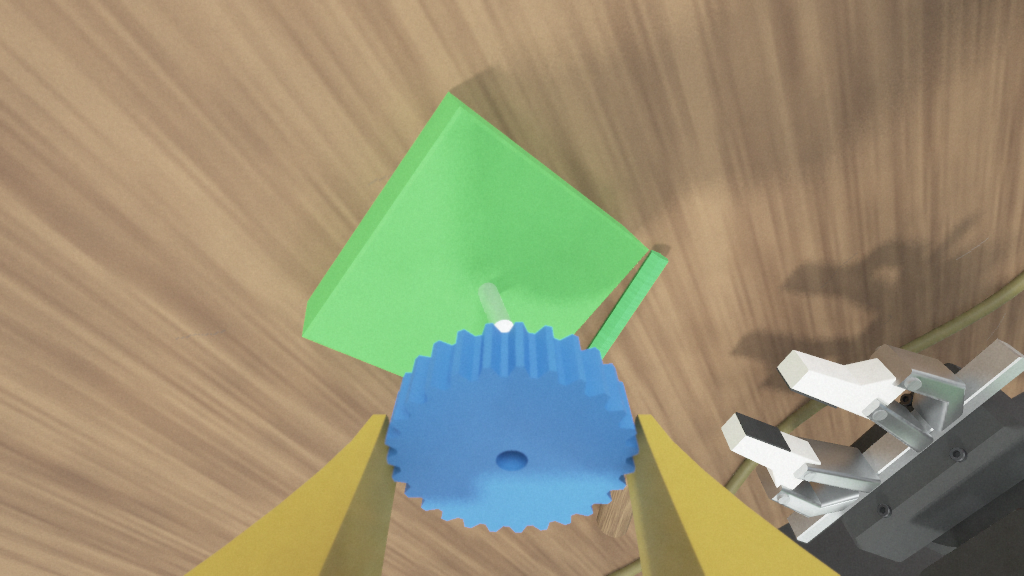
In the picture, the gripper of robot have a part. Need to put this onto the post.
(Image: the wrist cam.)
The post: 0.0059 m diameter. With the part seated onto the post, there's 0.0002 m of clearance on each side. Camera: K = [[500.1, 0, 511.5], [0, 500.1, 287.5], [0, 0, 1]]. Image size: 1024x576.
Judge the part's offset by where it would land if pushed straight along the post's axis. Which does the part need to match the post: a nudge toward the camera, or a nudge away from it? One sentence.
It needs a nudge away from the camera.
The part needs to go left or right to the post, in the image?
Right
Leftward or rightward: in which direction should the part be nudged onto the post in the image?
Rightward
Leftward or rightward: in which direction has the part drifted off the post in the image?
Leftward
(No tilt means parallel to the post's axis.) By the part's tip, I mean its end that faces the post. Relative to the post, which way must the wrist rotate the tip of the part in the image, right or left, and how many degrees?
Left, 14 degrees
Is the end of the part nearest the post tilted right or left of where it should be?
right
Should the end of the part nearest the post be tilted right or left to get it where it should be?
left
